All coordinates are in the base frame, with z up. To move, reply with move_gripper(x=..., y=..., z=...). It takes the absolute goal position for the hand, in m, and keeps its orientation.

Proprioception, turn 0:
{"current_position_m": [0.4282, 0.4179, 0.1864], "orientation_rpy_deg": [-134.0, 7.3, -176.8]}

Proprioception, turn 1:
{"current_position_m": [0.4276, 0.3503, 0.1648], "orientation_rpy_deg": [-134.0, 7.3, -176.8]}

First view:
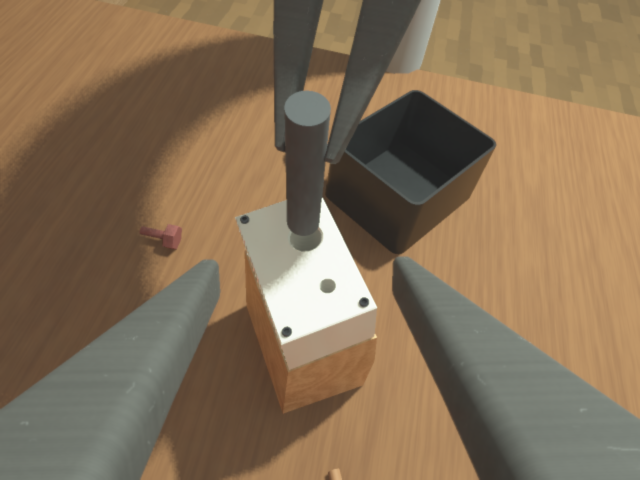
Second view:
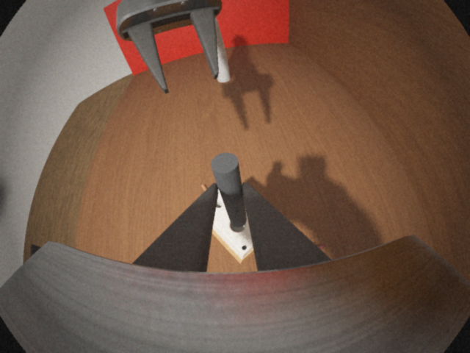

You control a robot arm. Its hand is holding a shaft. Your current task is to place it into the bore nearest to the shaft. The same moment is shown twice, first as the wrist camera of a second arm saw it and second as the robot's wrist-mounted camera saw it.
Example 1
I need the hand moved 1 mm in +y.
move_gripper(x=0.4276, y=0.3513, z=0.1648)
